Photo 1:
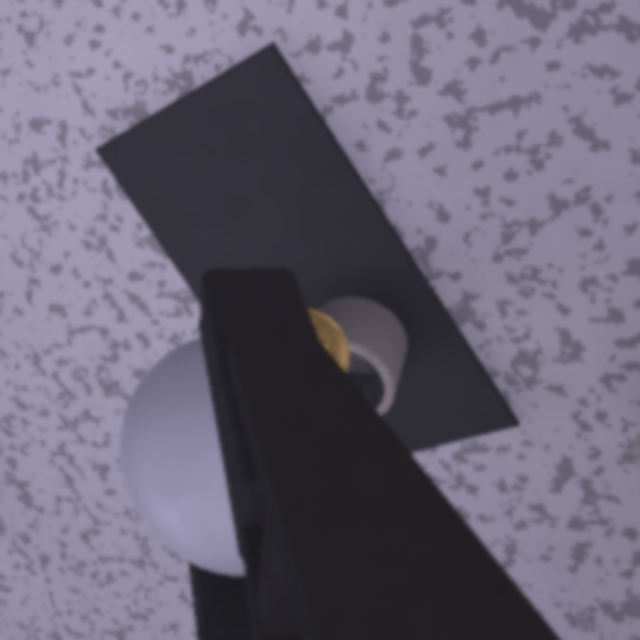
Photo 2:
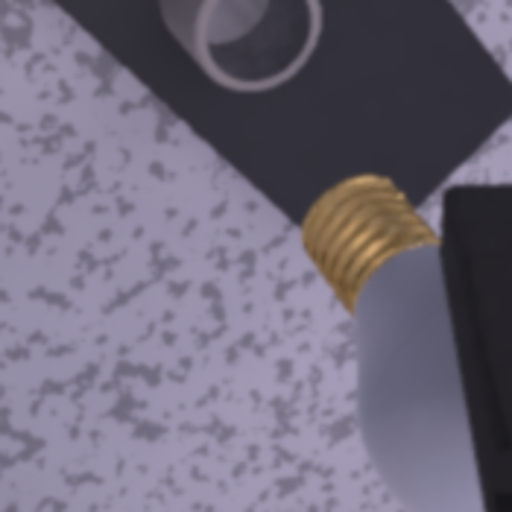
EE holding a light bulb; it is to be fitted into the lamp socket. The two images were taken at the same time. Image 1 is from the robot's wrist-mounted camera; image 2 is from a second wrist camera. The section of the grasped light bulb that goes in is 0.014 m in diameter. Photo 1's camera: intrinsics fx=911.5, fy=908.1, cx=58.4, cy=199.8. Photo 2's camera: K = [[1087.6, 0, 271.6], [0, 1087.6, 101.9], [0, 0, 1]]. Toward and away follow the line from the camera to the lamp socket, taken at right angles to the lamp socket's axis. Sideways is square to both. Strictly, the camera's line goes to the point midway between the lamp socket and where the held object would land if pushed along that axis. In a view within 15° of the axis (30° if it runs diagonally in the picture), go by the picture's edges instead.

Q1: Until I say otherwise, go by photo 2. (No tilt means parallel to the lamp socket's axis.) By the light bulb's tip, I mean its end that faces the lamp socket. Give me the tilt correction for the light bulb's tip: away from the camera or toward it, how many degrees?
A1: Away from the camera, 9°

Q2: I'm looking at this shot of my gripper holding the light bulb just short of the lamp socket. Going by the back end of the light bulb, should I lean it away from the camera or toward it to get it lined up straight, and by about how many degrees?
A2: Toward the camera, 9°

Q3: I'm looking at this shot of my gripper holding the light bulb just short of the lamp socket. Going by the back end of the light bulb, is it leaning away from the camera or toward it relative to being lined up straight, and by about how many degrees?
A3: Away from the camera, 9°

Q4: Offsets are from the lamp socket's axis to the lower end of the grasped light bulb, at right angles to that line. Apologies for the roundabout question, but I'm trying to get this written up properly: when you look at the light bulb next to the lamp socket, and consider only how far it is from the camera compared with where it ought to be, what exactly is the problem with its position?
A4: It's too far from the camera

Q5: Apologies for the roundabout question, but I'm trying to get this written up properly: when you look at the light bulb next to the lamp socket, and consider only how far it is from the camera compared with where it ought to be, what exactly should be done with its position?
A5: Move it closer to the camera
